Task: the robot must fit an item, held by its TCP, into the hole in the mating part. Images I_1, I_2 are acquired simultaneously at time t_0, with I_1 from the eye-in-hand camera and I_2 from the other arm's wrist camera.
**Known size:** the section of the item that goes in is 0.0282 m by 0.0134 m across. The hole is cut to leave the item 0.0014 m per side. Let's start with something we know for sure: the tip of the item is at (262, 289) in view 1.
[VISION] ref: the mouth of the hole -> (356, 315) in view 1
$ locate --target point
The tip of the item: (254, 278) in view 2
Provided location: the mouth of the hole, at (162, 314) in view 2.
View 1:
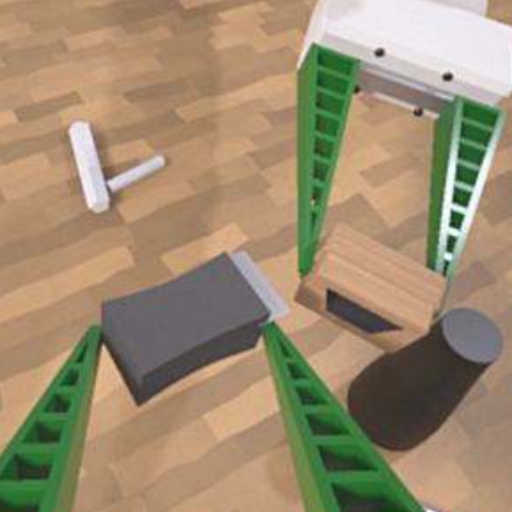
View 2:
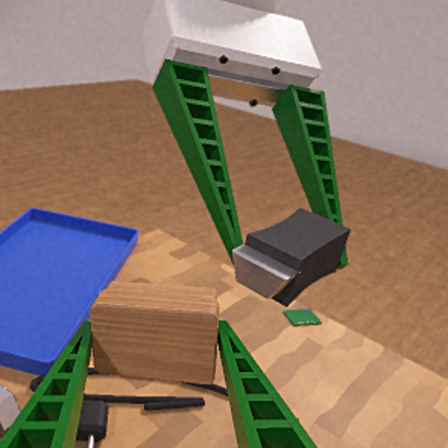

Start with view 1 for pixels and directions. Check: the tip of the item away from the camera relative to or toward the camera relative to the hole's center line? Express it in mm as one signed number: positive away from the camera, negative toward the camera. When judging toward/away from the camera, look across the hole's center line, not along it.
-19.1
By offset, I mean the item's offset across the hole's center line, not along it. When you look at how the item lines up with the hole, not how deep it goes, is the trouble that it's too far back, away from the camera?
No
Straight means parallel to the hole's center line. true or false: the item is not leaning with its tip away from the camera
false
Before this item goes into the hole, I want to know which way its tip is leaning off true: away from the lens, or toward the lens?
Away from the lens
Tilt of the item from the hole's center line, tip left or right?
Right
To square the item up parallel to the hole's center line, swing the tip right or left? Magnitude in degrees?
33° left
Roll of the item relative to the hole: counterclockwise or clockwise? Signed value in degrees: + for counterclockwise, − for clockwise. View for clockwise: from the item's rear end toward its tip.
+10
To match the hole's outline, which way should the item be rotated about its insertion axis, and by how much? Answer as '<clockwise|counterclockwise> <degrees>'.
clockwise 10
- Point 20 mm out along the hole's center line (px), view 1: (339, 360)
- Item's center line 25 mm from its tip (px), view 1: (203, 317)
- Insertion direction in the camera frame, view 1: [0.46, -0.75, 0.48]
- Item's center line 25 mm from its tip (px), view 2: (285, 259)
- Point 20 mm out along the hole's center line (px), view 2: (169, 293)
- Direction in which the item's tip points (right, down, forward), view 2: [-0.70, 0.32, -0.64]
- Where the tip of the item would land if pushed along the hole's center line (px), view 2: (254, 295)
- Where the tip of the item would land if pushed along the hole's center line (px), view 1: (279, 254)
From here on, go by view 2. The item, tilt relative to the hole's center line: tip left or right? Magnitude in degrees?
34° left
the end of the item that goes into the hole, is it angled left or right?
left
